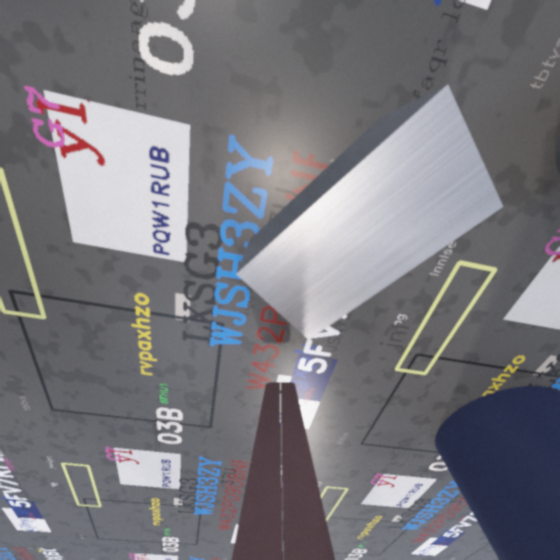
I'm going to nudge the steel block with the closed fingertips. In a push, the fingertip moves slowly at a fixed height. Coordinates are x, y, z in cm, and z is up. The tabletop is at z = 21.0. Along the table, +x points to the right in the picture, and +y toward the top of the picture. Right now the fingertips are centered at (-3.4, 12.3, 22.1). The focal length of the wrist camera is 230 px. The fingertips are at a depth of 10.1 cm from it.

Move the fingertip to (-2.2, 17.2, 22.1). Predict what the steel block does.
It slides along with almost no turn.

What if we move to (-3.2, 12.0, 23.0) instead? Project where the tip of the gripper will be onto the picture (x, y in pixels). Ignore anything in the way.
(284, 407)

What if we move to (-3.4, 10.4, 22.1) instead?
(280, 412)

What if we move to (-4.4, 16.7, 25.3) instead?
(235, 371)
